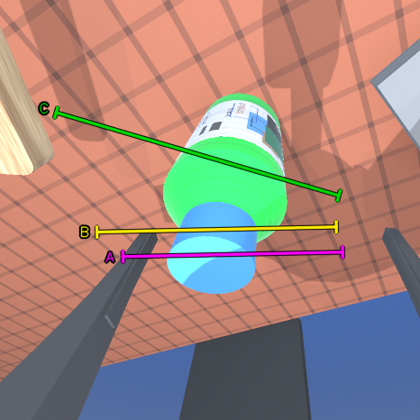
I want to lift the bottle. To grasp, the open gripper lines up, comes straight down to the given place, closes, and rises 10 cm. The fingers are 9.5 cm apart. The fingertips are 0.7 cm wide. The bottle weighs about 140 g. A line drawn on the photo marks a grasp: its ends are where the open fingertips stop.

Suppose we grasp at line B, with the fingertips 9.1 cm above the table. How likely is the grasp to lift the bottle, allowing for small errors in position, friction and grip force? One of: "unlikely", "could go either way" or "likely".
likely
